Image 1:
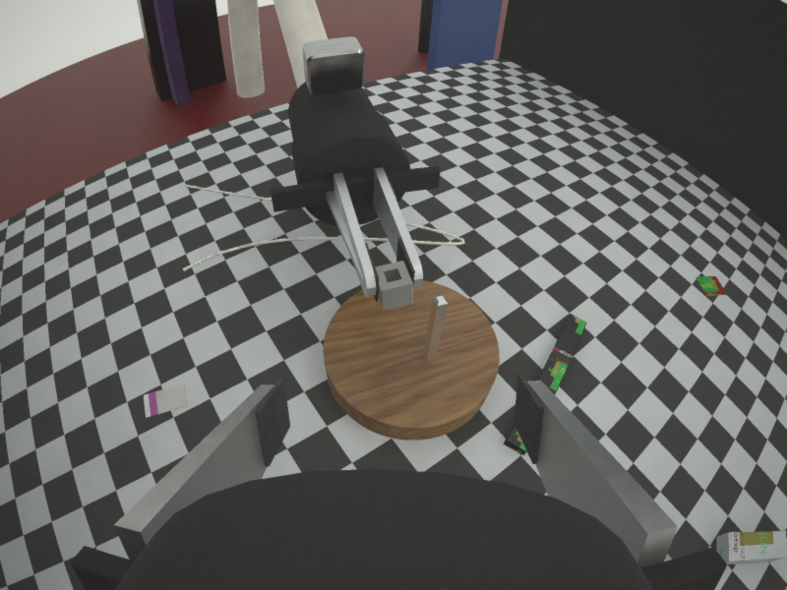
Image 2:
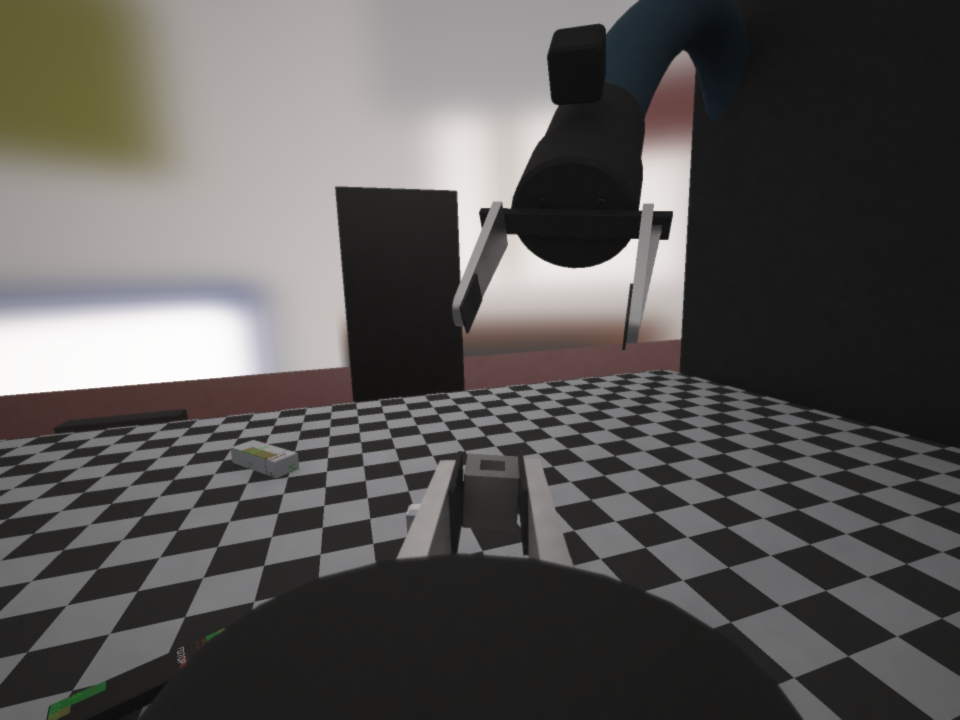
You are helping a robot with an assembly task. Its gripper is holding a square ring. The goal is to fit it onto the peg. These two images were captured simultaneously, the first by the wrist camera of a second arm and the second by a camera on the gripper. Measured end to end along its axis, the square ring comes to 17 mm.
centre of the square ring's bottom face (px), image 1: (393, 295)
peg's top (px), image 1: (440, 298)
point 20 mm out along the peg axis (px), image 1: (445, 273)
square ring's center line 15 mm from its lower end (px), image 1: (392, 277)
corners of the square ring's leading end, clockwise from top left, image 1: (375, 287), (403, 281), (412, 303), (382, 311)
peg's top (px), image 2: (416, 506)
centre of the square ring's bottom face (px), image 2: (489, 515)
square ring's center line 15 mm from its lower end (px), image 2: (492, 470)
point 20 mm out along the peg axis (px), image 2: (413, 449)
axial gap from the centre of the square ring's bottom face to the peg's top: 0.9 mm
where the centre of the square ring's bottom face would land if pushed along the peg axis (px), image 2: (489, 518)
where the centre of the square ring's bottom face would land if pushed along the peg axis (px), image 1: (393, 296)
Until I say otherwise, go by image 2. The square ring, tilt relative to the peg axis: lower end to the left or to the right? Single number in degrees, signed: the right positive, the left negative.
-5
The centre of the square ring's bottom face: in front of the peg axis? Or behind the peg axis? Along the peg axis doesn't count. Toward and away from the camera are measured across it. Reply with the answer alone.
in front
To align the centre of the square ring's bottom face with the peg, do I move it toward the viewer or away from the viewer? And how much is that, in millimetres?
away, 10.6 mm
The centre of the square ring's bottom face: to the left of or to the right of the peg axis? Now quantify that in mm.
right, 23.1 mm
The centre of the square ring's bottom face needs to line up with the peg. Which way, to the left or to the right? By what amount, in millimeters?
left, 23.1 mm
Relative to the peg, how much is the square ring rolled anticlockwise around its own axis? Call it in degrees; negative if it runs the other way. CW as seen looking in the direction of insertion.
-3
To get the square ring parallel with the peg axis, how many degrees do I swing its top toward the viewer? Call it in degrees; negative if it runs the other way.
0
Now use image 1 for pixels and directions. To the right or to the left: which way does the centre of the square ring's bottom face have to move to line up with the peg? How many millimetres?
right, 25.3 mm
